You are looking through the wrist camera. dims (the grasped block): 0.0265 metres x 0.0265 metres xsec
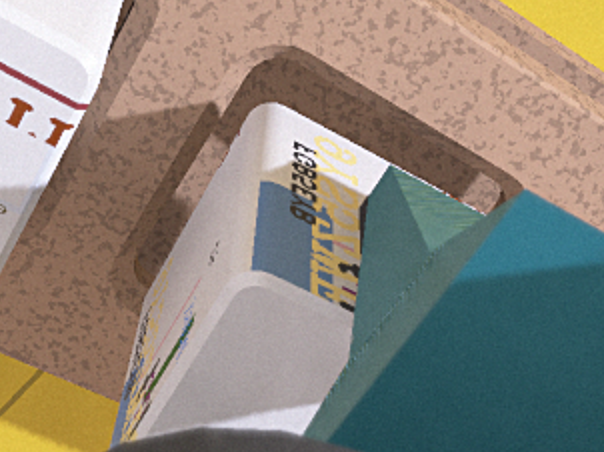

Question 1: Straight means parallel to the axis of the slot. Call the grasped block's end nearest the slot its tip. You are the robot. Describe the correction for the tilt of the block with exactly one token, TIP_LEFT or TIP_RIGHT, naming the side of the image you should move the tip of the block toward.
TIP_LEFT
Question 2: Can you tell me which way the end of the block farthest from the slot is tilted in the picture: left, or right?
Left
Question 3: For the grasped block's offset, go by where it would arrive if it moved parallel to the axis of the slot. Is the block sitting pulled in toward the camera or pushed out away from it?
Pushed out away from the camera, 1 mm.
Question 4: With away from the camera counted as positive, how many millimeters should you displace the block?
-1 mm
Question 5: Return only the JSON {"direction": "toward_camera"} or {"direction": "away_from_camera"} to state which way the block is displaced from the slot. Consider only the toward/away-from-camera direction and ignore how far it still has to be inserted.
{"direction": "away_from_camera"}
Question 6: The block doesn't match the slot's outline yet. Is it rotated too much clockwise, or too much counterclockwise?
It's rotated too much counterclockwise.
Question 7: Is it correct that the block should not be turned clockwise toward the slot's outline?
No
